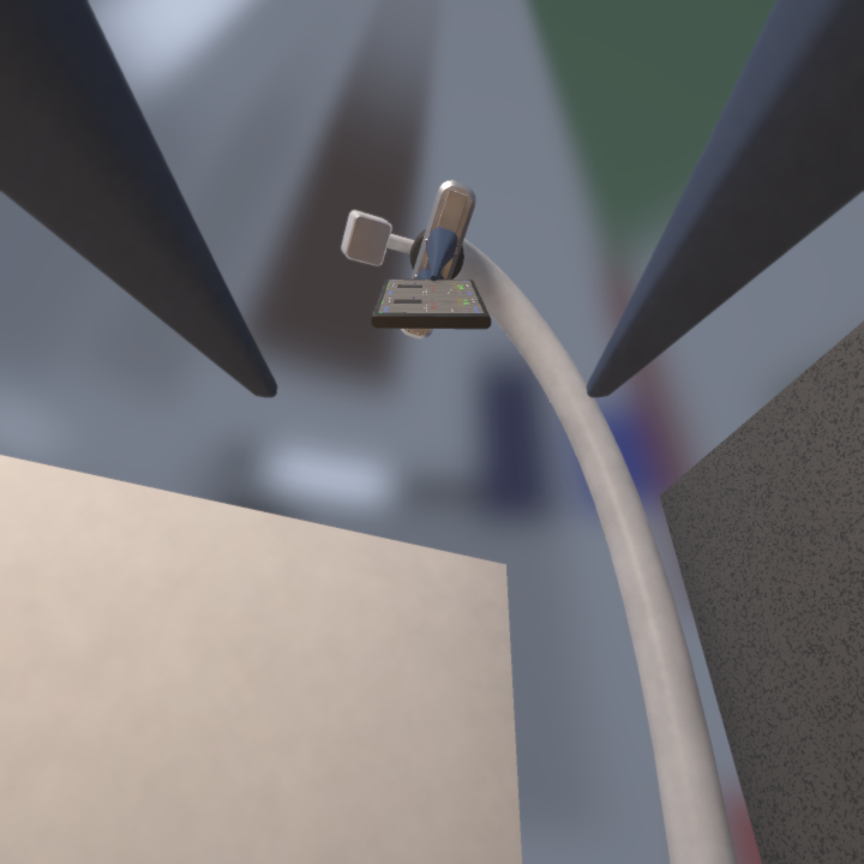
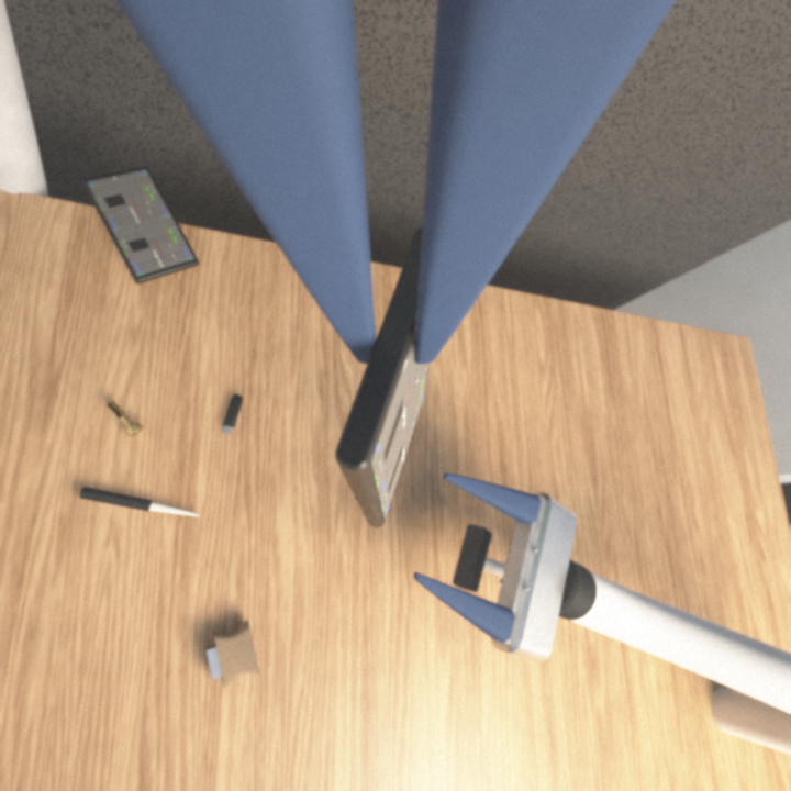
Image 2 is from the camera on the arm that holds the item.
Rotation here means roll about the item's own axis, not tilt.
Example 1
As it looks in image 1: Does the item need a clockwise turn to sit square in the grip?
yes

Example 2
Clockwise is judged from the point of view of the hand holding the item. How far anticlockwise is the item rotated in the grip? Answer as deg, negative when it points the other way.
-18
